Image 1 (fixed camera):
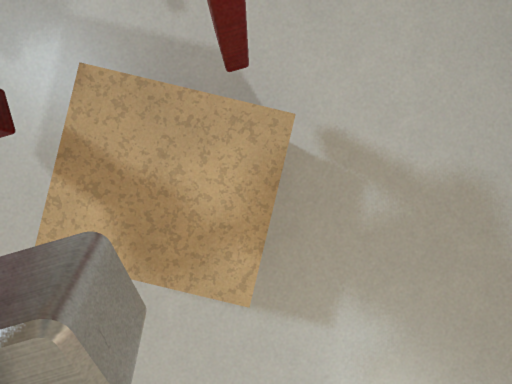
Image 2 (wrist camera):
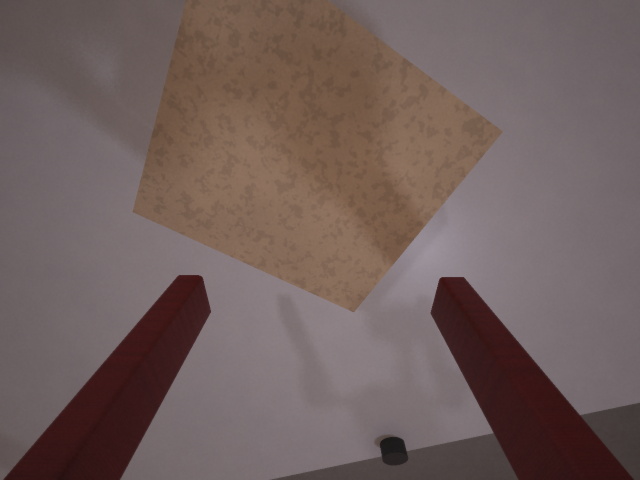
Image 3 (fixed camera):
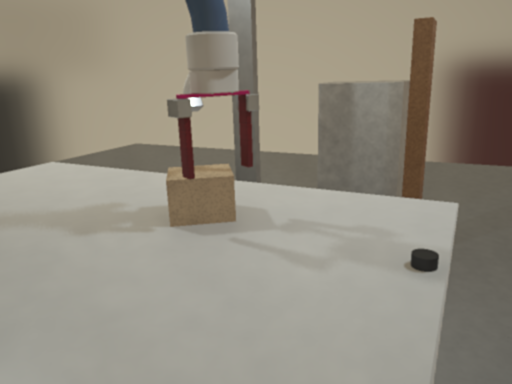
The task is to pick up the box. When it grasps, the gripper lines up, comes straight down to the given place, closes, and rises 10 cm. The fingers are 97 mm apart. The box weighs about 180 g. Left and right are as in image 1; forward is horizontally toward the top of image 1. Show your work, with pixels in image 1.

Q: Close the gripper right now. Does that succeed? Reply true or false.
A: Open fingertips: [12, 111] and [220, 52]
Their height above the table: 81 mm
Way in: clear.
Between the pads: nothing. They close 6 mm short of it.
Answer: false
